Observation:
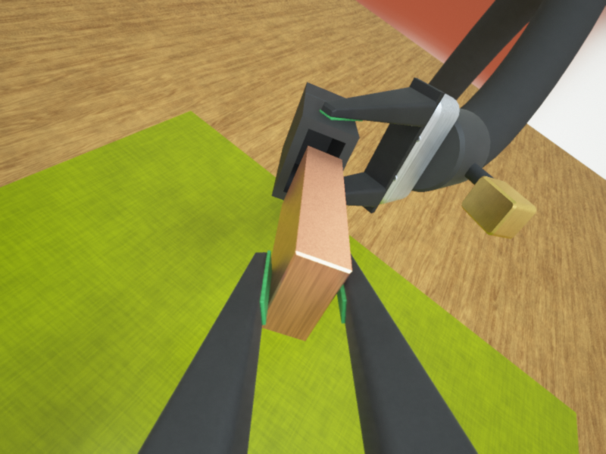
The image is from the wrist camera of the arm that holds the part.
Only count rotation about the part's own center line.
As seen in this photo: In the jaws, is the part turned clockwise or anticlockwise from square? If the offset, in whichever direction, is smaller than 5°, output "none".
clockwise

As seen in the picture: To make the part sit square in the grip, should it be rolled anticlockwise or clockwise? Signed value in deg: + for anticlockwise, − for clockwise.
23

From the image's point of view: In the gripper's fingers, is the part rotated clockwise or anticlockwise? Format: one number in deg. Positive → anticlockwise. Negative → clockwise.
-23

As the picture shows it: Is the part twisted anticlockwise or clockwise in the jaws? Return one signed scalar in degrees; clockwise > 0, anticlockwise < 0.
23

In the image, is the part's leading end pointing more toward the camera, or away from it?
away
